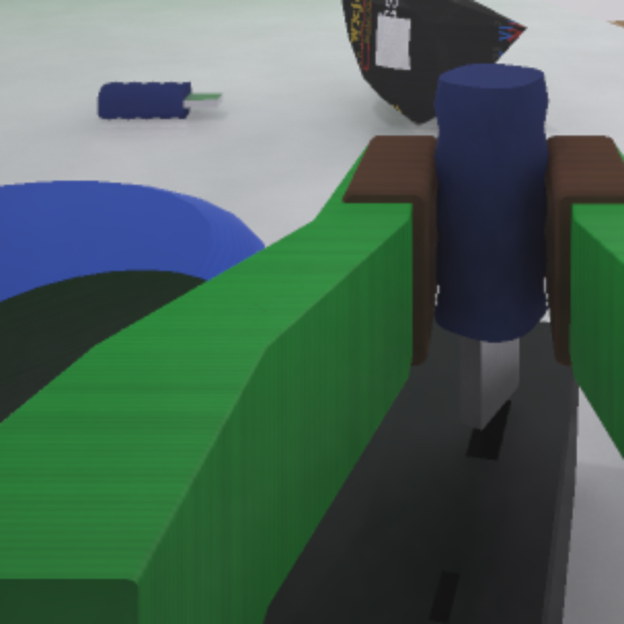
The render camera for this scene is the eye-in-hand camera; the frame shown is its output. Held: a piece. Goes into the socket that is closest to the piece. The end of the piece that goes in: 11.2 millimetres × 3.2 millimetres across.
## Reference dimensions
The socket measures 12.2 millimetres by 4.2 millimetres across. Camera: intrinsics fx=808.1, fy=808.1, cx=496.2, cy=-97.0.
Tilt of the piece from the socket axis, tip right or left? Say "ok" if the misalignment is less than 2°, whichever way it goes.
ok
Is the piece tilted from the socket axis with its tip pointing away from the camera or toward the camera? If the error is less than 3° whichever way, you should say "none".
none
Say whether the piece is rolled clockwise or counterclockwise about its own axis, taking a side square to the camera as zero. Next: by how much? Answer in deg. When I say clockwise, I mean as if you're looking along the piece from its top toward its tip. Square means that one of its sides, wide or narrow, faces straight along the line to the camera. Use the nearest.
Clockwise, 28.6°
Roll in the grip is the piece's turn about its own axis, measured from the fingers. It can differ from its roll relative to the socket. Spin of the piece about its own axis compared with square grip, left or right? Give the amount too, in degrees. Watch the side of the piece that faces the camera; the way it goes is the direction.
Left, 28.6°
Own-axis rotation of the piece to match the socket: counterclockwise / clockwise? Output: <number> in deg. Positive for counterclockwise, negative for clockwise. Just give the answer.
18.9
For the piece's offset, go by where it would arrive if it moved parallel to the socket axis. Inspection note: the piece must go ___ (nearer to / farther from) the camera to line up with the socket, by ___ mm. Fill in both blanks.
Nearer to, 1.5 mm
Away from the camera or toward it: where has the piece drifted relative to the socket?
Away from it
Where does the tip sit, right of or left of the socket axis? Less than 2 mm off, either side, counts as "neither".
neither
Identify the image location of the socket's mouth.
(489, 426)
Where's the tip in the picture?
(491, 404)
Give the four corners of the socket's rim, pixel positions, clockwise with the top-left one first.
(482, 397), (510, 401), (496, 459), (465, 455)
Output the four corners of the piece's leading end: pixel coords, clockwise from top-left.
(499, 381), (517, 387), (481, 430), (462, 423)
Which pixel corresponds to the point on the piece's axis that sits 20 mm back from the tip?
(491, 265)
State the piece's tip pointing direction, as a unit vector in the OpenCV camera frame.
[0.00, 1.00, 0.02]
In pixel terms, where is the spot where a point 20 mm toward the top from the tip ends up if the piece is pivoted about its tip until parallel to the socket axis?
(495, 265)
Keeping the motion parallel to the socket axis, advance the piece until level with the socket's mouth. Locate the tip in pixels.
(490, 419)
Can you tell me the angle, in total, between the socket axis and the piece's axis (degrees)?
1.6°
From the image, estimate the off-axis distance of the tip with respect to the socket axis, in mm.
1.5 mm
